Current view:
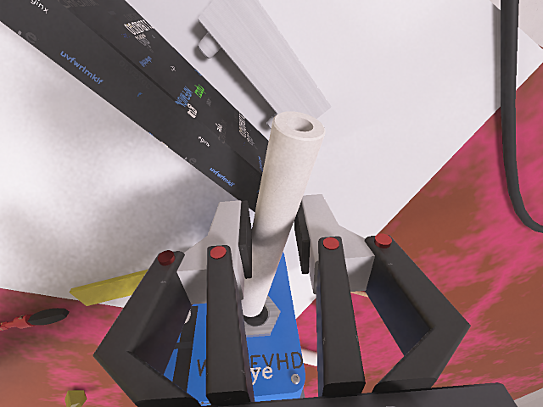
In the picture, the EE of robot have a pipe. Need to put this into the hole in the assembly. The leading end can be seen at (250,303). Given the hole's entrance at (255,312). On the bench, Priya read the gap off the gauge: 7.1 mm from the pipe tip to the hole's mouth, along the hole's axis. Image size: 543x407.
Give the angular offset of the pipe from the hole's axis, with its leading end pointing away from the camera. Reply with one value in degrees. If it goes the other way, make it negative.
8

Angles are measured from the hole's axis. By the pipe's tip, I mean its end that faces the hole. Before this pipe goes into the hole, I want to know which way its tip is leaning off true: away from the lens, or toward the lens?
Away from the lens

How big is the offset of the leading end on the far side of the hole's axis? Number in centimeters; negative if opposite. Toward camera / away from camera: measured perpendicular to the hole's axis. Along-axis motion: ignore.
0.1

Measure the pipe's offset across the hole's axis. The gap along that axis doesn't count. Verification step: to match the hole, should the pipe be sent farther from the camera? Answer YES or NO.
NO

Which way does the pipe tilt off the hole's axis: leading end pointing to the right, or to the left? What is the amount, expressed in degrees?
7° left

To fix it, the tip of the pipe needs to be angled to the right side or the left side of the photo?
It needs to be angled to the right side.
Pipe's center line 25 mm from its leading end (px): (256,282)
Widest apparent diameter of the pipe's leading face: 26 px
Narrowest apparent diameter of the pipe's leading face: 25 px
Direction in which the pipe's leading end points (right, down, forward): [-0.17, 0.69, 0.70]
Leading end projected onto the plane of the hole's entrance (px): (250,310)
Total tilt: 11°
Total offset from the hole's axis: 0.3 cm
